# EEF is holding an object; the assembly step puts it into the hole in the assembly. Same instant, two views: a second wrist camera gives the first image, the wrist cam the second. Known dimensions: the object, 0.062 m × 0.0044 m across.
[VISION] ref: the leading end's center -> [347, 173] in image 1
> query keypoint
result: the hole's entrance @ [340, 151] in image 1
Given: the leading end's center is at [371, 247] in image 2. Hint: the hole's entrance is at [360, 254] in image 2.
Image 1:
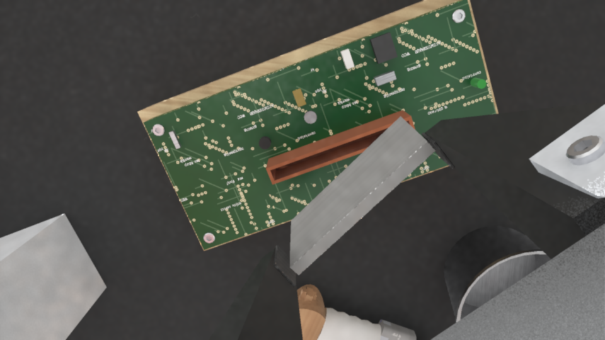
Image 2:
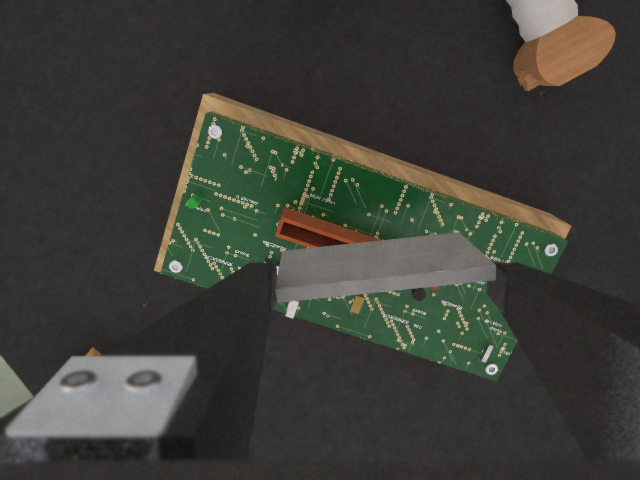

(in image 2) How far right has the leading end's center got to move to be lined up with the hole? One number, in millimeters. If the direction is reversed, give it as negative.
-4.2
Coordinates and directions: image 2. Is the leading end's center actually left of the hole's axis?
no
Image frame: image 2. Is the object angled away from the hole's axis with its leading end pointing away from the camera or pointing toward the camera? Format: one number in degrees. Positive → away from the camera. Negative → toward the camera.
1
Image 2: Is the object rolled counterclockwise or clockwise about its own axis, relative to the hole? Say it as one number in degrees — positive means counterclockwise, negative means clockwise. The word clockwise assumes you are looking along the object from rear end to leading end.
25
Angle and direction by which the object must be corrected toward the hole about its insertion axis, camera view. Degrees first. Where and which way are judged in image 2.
25° clockwise
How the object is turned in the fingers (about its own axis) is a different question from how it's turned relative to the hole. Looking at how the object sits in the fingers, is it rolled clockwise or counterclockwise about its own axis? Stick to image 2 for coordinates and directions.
counterclockwise
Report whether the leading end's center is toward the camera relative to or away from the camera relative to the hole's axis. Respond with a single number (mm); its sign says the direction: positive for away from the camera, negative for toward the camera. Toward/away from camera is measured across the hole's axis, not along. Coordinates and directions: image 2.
-5.5
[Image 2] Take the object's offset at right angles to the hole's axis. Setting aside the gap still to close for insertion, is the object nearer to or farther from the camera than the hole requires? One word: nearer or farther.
nearer
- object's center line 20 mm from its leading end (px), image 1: [353, 191]
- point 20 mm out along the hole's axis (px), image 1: [344, 163]
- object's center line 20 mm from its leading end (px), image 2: [377, 264]
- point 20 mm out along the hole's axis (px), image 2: [365, 272]
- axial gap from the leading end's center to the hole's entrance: 11.7 mm
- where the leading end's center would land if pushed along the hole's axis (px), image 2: [368, 238]
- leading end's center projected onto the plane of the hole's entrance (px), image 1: [345, 165]
